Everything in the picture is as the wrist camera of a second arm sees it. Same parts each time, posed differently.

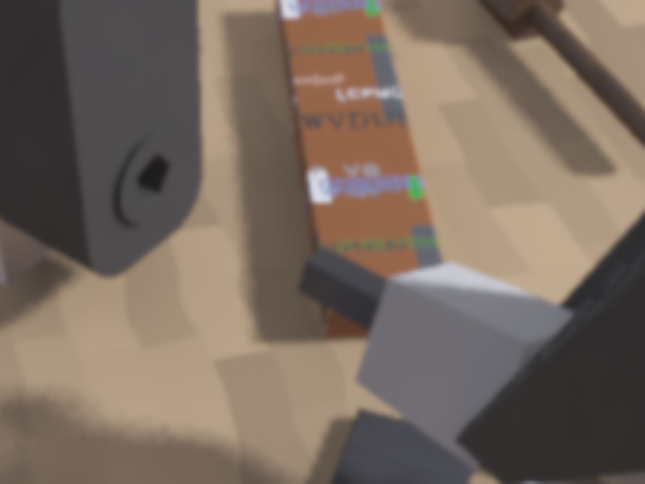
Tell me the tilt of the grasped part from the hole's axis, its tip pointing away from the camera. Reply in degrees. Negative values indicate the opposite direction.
6

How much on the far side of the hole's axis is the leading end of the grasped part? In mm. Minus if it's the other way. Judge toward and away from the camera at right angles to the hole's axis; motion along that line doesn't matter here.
-1.8

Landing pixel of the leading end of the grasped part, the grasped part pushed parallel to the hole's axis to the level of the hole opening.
(144, 183)

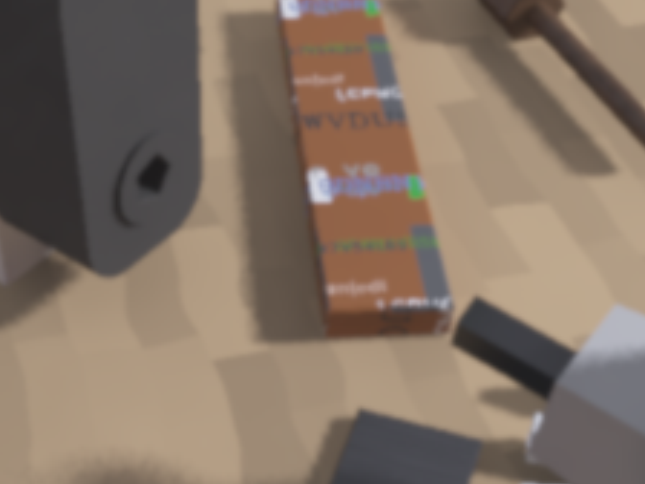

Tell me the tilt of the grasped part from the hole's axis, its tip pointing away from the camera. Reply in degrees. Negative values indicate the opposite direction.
-5

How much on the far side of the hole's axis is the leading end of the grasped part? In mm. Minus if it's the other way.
-3.6

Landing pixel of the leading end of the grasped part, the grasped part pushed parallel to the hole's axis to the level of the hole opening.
(150, 157)

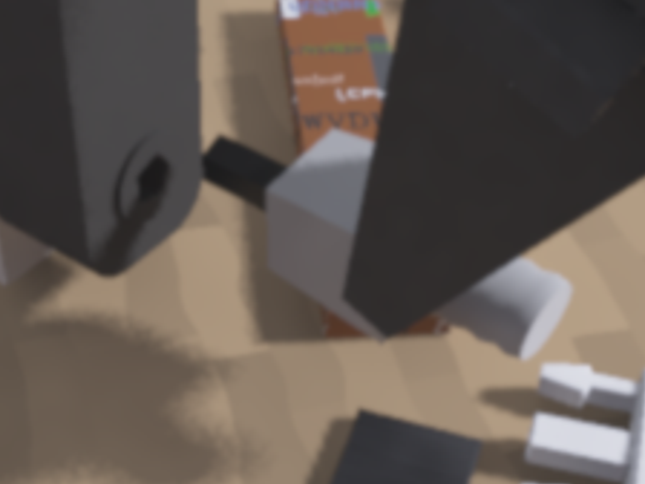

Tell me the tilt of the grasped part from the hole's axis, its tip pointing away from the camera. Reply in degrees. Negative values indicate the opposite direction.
0

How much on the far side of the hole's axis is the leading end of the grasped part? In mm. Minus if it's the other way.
2.8

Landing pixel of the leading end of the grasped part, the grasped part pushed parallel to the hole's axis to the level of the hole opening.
(180, 139)

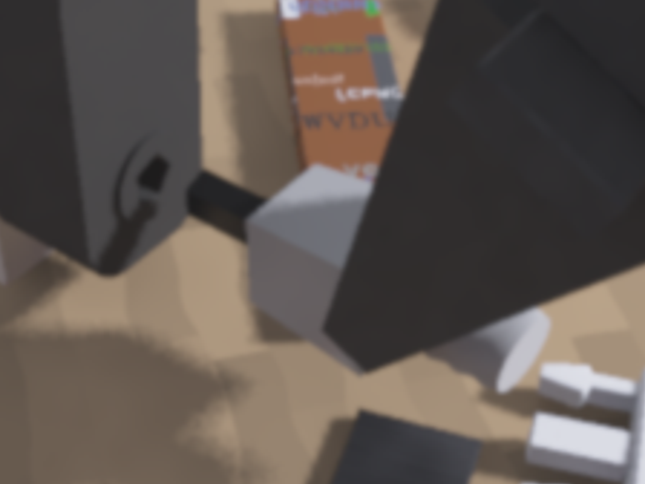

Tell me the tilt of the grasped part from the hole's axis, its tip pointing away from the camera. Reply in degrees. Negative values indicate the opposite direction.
2

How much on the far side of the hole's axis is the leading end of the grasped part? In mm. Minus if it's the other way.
3.2

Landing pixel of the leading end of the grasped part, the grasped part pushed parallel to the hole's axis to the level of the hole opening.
(165, 174)

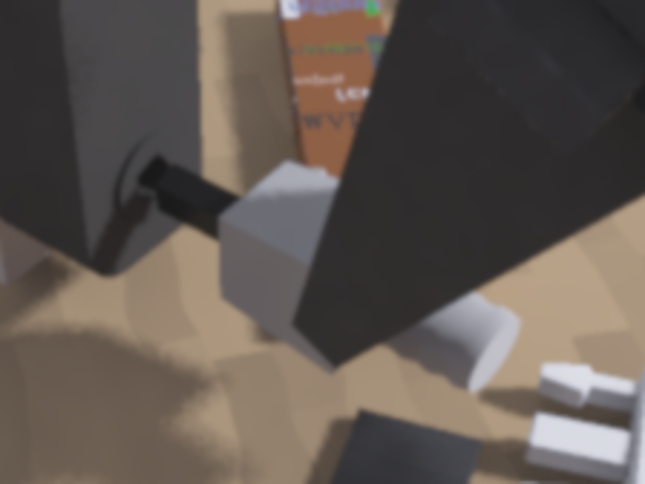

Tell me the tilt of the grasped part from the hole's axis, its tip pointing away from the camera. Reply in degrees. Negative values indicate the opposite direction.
0

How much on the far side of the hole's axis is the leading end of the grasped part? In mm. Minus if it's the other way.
0.0

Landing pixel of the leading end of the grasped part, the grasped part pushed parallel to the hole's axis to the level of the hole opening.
(153, 178)
